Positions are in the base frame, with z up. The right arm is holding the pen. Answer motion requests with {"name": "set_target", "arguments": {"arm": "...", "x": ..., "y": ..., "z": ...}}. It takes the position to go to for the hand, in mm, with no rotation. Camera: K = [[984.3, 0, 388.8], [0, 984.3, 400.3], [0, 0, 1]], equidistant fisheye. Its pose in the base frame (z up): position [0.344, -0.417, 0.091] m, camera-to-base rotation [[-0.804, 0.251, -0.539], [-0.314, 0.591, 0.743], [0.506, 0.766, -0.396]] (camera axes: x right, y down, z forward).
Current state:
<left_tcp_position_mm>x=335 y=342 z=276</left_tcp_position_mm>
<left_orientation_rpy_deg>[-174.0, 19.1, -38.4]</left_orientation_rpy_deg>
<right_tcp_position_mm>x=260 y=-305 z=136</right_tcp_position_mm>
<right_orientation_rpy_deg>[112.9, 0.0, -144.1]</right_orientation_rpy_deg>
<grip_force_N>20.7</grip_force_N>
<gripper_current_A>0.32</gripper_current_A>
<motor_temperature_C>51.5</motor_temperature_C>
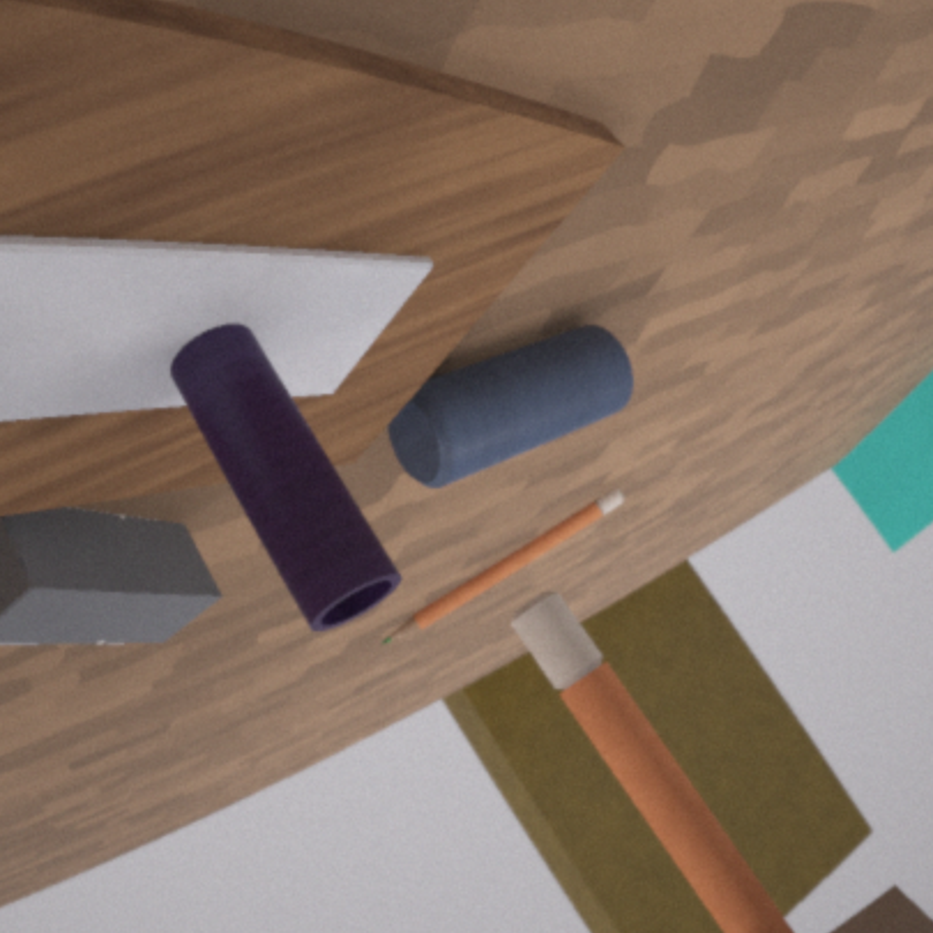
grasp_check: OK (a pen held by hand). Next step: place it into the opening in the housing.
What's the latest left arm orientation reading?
[-174.0, 19.1, -38.4]

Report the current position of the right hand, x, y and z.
x=260 y=-305 z=136
